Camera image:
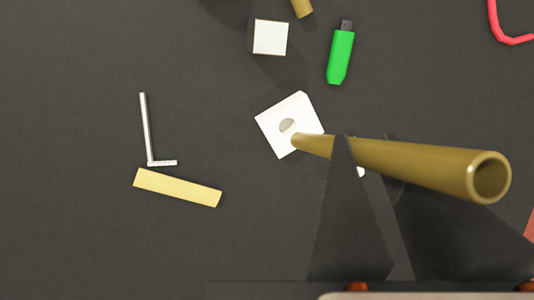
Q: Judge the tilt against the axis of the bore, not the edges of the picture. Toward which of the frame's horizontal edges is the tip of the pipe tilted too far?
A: Toward the bottom edge

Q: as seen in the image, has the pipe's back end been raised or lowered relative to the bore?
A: it's been raised.
